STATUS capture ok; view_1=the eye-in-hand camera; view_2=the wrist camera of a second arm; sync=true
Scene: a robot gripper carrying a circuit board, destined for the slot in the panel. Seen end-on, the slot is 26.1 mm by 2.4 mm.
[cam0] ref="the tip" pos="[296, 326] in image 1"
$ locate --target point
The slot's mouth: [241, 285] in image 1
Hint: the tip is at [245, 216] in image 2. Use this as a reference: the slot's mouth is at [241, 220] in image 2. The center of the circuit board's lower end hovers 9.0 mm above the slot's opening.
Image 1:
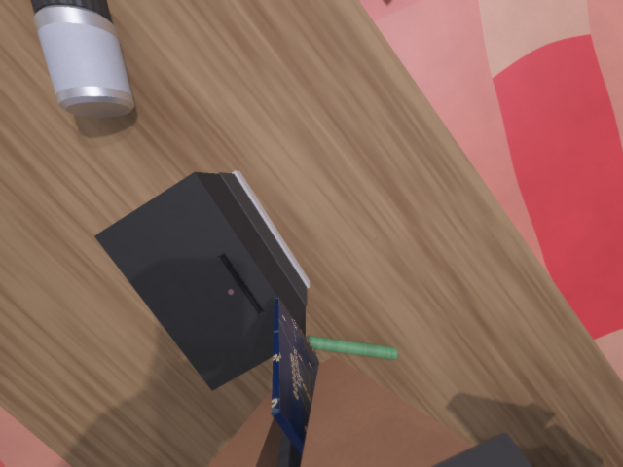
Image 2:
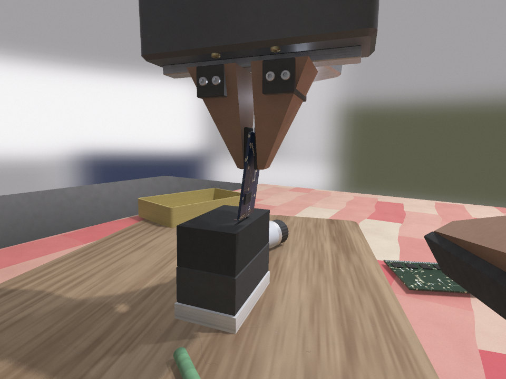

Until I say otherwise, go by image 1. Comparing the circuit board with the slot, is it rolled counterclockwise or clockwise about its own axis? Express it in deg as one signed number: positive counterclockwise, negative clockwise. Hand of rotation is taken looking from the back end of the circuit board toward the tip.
0
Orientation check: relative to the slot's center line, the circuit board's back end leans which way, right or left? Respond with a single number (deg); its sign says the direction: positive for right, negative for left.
+4
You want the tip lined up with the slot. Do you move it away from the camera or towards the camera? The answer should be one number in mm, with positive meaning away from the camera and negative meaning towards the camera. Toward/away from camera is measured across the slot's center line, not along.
-5.1
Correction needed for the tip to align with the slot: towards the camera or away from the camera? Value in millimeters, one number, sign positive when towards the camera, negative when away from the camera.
+5.1
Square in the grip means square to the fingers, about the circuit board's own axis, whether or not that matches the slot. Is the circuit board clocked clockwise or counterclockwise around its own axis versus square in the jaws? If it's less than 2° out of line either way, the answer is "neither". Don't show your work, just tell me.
neither
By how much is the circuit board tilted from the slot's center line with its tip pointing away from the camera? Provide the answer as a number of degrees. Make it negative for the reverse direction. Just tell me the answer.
+5
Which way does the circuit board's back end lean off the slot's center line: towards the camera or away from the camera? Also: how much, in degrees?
5° towards
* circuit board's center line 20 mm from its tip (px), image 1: [300, 358]
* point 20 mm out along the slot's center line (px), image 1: [226, 309]
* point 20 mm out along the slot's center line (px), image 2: [241, 193]
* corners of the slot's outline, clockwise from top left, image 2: [232, 224], [246, 216], [249, 216], [235, 225]
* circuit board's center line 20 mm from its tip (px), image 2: [249, 186]
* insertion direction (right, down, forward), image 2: [-0.03, 0.99, 0.16]
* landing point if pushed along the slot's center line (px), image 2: [245, 230]
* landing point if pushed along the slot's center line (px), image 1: [296, 314]
